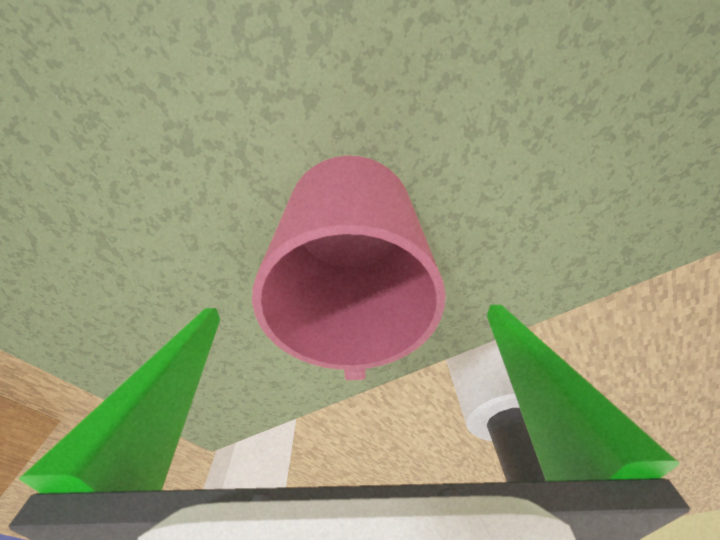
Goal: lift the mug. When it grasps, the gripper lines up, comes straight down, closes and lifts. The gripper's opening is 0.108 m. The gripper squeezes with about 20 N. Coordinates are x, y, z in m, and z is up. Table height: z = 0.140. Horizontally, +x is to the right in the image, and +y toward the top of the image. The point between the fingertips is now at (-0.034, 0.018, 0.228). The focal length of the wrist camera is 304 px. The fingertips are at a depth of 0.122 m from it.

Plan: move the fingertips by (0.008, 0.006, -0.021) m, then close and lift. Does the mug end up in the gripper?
Yes.

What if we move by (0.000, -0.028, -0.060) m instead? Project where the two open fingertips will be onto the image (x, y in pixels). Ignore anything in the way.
(265, 278) and (441, 276)

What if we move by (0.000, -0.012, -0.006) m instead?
(230, 324) and (476, 321)

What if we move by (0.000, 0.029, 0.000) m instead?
(195, 251) and (508, 248)

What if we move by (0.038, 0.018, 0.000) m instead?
(309, 275) and (601, 272)
